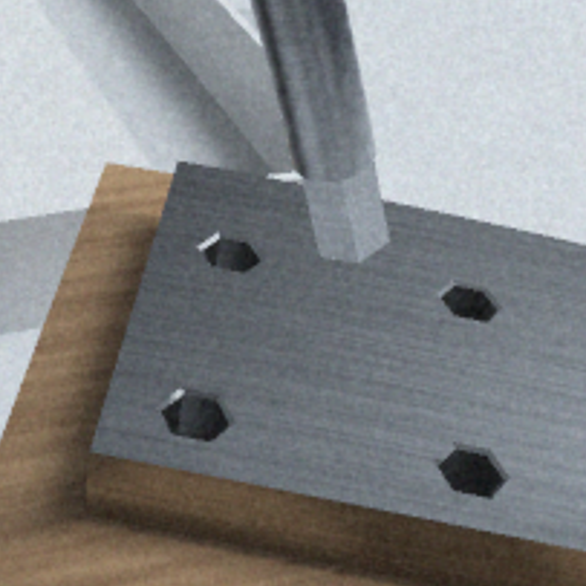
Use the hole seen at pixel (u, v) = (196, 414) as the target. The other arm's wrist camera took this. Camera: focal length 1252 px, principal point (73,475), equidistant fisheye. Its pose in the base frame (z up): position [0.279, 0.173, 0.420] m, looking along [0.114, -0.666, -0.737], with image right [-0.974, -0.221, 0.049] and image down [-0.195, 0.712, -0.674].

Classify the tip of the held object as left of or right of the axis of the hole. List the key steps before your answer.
Tip at (352,240), hole at (196,414)
Gap along the axis ≈ 31.2 mm
Pushed straight in, it lands at (296,465)
Its miss has a component of 108.8 px right
Scale that way ≈ 8.87 px/mm
Offset = 108.8 / 8.87 = 12.3 mm
Final answer: right

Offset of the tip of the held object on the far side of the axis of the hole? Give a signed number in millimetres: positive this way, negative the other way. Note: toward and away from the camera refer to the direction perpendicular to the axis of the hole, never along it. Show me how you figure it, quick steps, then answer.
Tip at (352,240), hole at (196,414)
Gap along the axis ≈ 31.2 mm
Pushed straight in, it lands at (296,465)
Its miss has a component of 29.5 px closer to the camera
Scale that way ≈ 6.25 px/mm
Offset = 29.5 / 6.25 = 4.7 mm
Final answer: -4.7

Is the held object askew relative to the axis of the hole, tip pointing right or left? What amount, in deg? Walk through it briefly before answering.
Tip at (352,240)
20 mm back along its center line: (312,62)
If it were straight, that would be at (395,55)
The difference has a component of 79.8 px left
At about 11.79 px/mm, that's 79.8 / 11.79 = 6.8 mm
Its tail end leans asin(6.8 / 20) = 20° that way, so its tip points right
Final answer: 20° right

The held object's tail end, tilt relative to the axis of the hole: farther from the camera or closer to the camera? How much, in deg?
6° closer

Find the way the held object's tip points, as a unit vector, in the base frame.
[-0.34, -0.09, -0.94]

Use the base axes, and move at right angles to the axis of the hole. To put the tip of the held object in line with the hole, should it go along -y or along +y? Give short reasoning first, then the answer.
Move right ≈ -12.3 mm, along [-1.00, 0.02, 0.00]
Move farther from the camera ≈ 4.7 mm, along [-0.02, -1.00, 0.00]
y: -12.3 × 0.02 + 4.7 × -1.0 = -4.9 mm
Final answer: -y

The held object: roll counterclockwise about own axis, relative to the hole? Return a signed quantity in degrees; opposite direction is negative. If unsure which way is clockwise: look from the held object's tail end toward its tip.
-18

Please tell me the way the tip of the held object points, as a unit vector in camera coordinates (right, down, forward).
[0.31, 0.63, 0.71]
